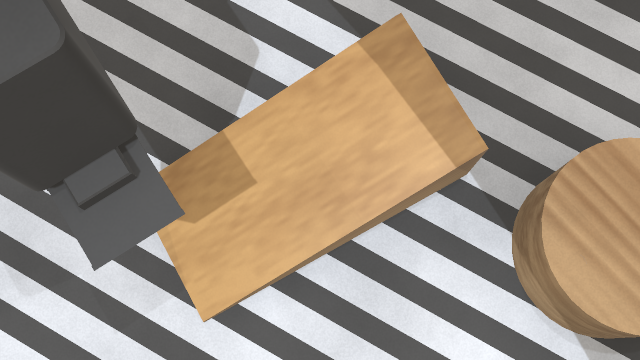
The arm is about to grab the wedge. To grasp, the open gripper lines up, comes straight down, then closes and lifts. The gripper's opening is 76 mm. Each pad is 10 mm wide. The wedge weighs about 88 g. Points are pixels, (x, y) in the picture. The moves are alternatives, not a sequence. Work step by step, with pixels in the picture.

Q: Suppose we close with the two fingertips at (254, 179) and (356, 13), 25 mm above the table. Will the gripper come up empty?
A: Way in: clear.
The fingers overlap it by 6 mm from their tips.
They meet a corner or a slope.
That's too steep for friction to hold.
Answer: Yes.

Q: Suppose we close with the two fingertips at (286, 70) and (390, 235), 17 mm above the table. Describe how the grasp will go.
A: Way in: clear.
The fingers overlap it by 11 mm from their tips.
Width at the pads: 59 mm
Once gripped, the pads press on it head-on.
Weight: about 88 g
Center of mass: (339, 153), 1 mm horizontally from the middle of where it's gripped
The pads can hold that.
Answer: It's held firmly, and lifts cleanly.

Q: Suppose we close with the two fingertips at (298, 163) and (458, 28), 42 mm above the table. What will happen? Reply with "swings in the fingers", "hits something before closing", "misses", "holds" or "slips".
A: Way in: clear.
Between the pads: nothing. They close 4 mm short of it.
Answer: misses

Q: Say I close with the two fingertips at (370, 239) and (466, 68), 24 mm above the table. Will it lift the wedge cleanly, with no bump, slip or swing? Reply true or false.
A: Way in: clear.
The fingers overlap it by 14 mm from their tips.
They meet a corner or a slope.
That's too steep for friction to hold.
Answer: false

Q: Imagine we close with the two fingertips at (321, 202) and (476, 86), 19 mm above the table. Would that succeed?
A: Way in: a finger hits the wedge at (328, 212).
Answer: No
